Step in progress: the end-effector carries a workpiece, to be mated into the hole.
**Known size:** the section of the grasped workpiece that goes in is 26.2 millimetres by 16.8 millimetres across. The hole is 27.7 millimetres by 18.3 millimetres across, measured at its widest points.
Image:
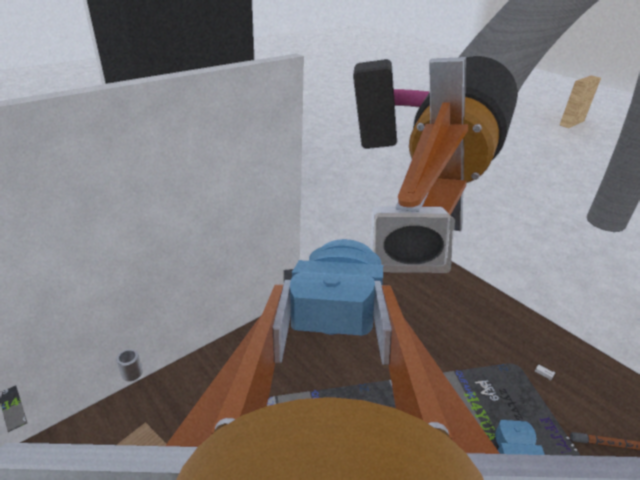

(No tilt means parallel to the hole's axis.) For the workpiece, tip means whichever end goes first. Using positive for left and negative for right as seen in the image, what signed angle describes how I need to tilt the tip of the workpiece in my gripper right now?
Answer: 7.8°
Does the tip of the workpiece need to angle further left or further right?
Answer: Further left
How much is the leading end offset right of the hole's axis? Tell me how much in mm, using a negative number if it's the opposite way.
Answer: -31.5
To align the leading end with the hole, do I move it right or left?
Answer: right
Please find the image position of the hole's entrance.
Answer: [413, 245]
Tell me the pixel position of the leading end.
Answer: [346, 255]
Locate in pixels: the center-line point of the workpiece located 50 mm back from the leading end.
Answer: [331, 304]
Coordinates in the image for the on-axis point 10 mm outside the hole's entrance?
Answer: [417, 251]
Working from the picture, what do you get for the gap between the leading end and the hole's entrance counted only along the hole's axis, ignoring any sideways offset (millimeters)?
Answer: 11.6 mm
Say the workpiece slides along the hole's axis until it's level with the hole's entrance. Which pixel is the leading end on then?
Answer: [345, 248]
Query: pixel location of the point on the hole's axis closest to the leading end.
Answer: [417, 252]
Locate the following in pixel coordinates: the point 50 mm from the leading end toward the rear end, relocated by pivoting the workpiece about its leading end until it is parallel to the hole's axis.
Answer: [349, 300]
